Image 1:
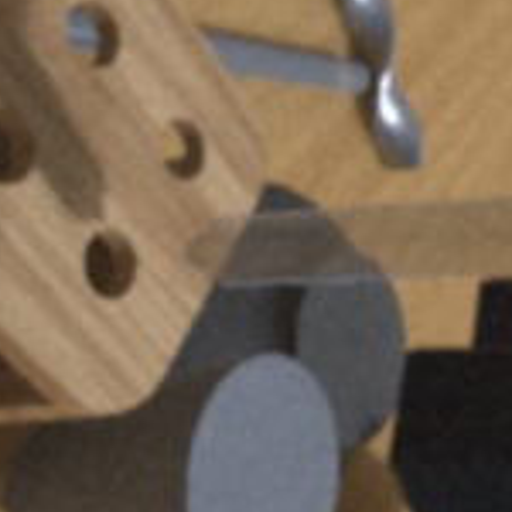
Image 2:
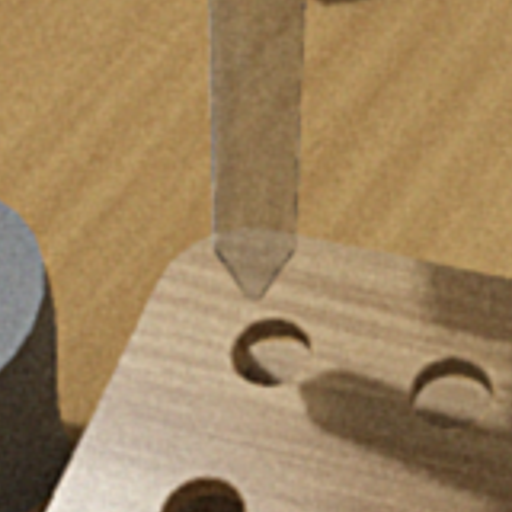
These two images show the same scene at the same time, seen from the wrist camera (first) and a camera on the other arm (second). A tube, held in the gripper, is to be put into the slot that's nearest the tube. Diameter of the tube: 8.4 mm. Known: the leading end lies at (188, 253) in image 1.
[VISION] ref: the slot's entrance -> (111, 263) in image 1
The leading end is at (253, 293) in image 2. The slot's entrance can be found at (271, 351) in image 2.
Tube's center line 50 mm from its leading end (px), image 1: (505, 235)
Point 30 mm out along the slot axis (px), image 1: (310, 240)
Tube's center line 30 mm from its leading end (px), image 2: (256, 67)
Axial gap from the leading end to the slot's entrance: 11.9 mm
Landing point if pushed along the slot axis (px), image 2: (270, 353)
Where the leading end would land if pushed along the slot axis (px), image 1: (112, 261)

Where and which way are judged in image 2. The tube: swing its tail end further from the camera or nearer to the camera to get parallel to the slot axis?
Nearer

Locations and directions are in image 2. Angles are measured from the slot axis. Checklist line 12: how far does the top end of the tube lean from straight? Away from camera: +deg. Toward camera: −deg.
4.7°

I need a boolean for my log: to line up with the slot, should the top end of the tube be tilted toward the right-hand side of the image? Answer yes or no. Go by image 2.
no

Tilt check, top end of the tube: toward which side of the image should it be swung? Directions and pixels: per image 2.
Left

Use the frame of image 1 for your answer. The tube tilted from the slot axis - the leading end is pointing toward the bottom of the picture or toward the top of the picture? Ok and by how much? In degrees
Up, 2.2°
